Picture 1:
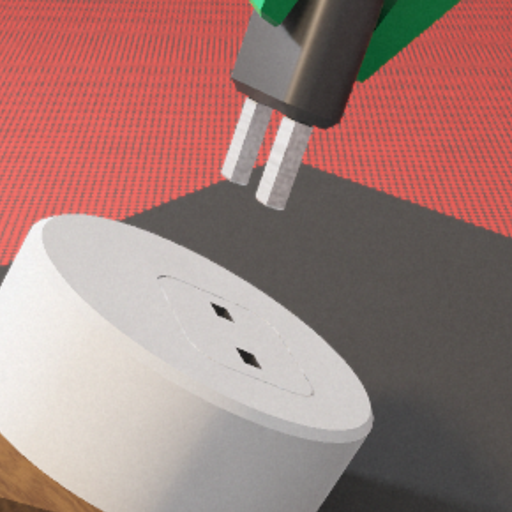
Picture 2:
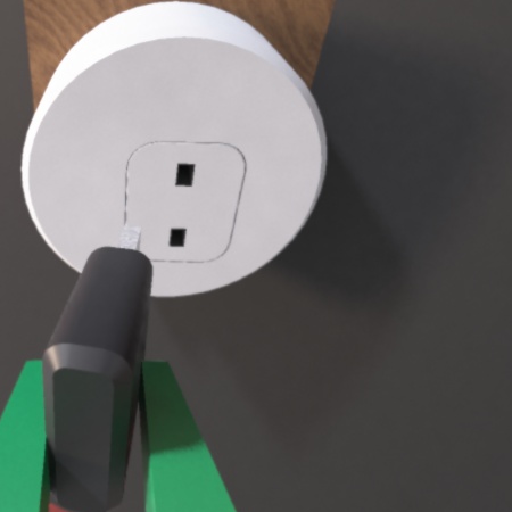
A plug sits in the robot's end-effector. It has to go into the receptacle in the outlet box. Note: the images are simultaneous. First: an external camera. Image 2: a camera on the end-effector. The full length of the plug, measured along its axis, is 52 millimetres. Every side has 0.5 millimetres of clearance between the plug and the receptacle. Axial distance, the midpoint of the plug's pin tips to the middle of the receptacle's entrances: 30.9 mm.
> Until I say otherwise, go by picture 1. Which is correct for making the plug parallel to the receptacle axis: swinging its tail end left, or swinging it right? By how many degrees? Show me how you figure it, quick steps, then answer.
Tip at (250, 192)
30 mm back along its center line: (299, 51)
If it were straight, that would be at (324, 65)
The difference has a component of 28.8 px left
At about 5.04 px/mm, that's 28.8 / 5.04 = 5.7 mm
Its tail end leans asin(5.7 / 30) = 11° that way, so its tip points right
Final answer: Right, 11 deg
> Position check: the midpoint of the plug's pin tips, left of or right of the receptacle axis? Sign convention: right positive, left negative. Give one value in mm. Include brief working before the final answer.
Tip at (250, 192), receptacle at (235, 334)
Gap along the axis ≈ 30.9 mm
Pushed straight in, it lands at (179, 314)
Its miss has a component of 58.3 px left
Scale that way ≈ 4.58 px/mm
Offset = 58.3 / 4.58 = 12.7 mm
Final answer: -12.7
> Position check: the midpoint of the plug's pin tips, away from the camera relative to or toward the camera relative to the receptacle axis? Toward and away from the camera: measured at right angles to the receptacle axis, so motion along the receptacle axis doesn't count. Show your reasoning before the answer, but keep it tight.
Picture 1: tip at (250, 192), receptacle at (235, 334)
Picture 2: tip at (129, 276), receptacle at (181, 207)
Let g be the gap along the axis, d the offset away from picture 1's camera, and s the offset to the right in picture 1
s ≈ -12.7 mm
In picture 1 it looks 27.0 mm out along the axis: 0.95 g + 0.3 d + 0.01 s = 27.0
In picture 2 it looks 15.0 mm out along the axis: 0.54 g - 0.65 d + 0.54 s = 15.0
Solving: g = 31.0 mm, d = -7.8 mm
Final answer: Toward
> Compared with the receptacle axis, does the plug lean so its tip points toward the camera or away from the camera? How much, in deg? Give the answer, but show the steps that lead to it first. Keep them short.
If it were straight, the plug would be seen about 79° from end-on
It's seen about 84° from end-on
Its tail end leans 84 - 79 = 5° away from the camera, so its tip points toward the camera
Final answer: Toward, 5 deg
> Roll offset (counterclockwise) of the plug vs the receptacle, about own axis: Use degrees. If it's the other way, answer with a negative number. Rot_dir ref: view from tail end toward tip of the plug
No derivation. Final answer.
-1
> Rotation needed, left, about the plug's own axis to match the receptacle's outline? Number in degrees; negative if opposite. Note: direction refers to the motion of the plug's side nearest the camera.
-1
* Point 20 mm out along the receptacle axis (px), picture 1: (280, 260)
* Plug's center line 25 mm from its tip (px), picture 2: (112, 339)
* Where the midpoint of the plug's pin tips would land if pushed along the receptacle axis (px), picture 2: (131, 210)
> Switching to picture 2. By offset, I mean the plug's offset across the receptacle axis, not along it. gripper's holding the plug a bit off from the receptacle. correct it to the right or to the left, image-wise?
to the right
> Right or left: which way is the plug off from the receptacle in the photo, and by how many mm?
Left, 15.0 mm
